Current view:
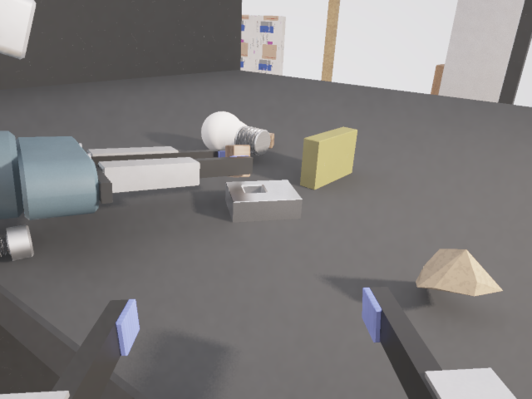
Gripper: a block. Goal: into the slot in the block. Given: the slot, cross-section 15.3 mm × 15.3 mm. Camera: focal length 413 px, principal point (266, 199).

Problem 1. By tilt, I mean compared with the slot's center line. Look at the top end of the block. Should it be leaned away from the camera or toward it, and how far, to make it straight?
Toward the camera, 15.6 degrees
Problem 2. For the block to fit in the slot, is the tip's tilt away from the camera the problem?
No
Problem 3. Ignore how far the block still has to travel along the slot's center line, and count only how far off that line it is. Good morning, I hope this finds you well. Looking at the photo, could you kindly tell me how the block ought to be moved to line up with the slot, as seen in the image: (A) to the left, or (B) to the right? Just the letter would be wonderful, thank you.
B
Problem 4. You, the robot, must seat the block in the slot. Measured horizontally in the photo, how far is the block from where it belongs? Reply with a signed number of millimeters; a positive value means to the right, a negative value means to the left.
-12.8 mm
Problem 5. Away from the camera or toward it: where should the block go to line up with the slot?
Toward it
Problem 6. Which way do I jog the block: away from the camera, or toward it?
toward
